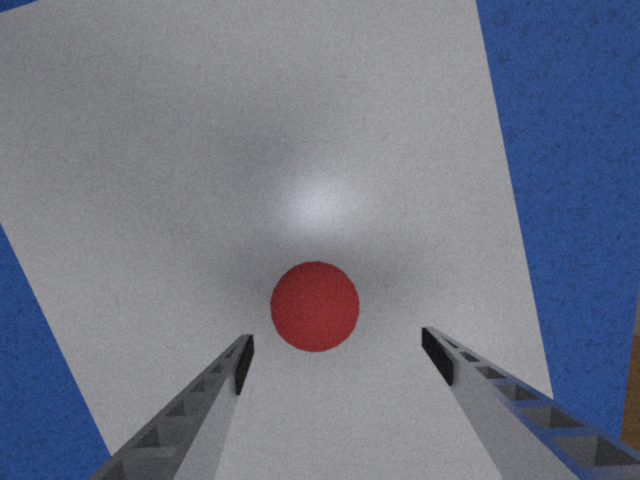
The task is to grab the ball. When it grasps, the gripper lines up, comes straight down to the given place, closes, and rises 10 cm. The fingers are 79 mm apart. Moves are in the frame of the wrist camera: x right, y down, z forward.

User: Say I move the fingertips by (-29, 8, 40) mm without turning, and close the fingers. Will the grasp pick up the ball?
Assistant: No.

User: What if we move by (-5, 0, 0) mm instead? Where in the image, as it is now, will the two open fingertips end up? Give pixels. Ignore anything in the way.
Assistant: (244, 343) and (411, 336)

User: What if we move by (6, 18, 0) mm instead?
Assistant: (265, 380) and (432, 373)
